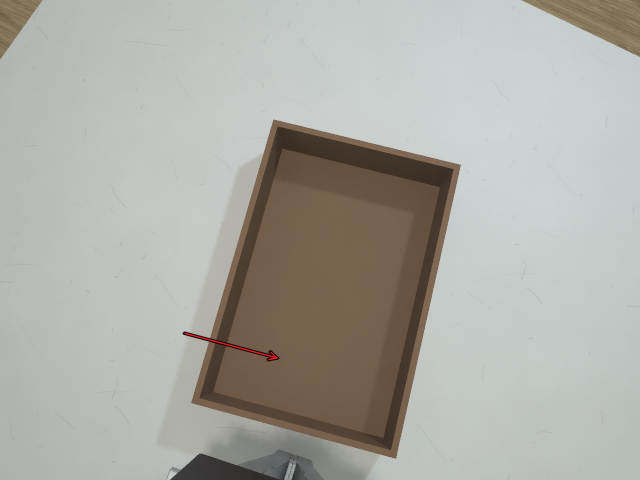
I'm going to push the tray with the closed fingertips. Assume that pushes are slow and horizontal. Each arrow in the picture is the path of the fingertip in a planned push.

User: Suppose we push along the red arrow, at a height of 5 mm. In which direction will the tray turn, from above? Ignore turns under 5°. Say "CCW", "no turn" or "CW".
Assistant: CCW
